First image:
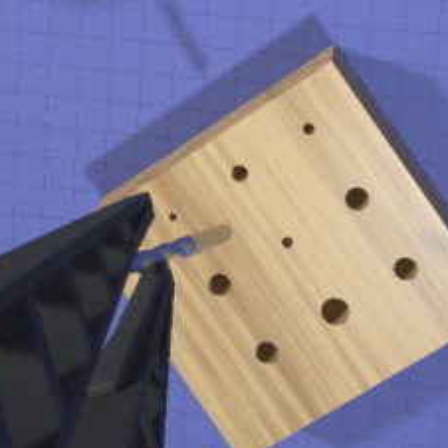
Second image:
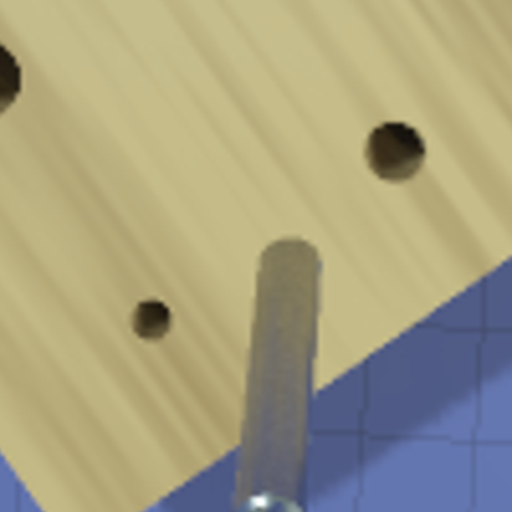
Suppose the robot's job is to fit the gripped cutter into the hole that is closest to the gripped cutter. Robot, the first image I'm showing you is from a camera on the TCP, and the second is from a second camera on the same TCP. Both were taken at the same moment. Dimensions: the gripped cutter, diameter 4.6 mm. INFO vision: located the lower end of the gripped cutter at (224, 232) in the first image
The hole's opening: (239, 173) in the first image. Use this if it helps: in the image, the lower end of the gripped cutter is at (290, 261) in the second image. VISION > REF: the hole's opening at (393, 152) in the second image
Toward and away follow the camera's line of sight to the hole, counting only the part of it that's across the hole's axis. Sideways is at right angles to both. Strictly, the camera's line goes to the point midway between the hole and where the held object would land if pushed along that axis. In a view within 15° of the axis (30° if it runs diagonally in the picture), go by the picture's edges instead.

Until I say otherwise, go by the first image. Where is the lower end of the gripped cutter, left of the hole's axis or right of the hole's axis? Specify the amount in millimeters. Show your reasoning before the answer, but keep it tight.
Leading end at (224, 232), hole at (239, 173)
Gap along the axis ≈ 42.2 mm
Pushed straight in, it lands at (247, 173)
Its miss has a component of 7.5 px right
Scale that way ≈ 3.16 px/mm
Offset = 7.5 / 3.16 = 2.4 mm
Final answer: Right, 2.4 mm
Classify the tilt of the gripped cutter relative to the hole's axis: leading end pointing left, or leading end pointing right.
Right
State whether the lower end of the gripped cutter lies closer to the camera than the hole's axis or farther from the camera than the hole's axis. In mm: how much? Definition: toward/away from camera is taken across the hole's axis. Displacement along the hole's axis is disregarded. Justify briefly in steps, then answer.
The first image: leading end at (224, 232), hole at (239, 173)
The second image: leading end at (290, 261), hole at (393, 152)
Let g be the gap along the axis, d the offset away from the first image's camera, and s the offset to the right in the first image
s ≈ 2.4 mm
In the first image it looks 15.1 mm out along the axis: 0.38 g + 0.92 d - 0.01 s = 15.1
In the second image it looks 10.6 mm out along the axis: 0.22 g - 0.96 d + 0.18 s = 10.6
Solving: g = 42.1 mm, d = -0.9 mm
Final answer: Closer, 0.9 mm
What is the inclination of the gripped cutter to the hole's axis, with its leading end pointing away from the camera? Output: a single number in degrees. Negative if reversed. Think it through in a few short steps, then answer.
Leading end at (224, 232)
50 mm back along its center line: (155, 258)
If it were straight, that would be at (178, 348)
The difference has a component of 63.4 px closer to the camera
At about 4.83 px/mm, that's 63.4 / 4.83 = 13.1 mm
Its rear end leans asin(13.1 / 50) = 15° that way, so its leading end points farther from the camera
Final answer: 15
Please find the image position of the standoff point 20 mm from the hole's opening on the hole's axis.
(229, 198)
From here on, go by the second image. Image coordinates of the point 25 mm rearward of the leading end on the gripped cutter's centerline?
(273, 468)
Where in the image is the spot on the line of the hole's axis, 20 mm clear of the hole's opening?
(364, 197)
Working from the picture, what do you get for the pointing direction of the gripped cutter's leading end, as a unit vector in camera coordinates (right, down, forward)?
[-0.11, -0.37, 0.92]
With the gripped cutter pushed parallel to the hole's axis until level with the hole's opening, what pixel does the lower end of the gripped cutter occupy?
(364, 153)
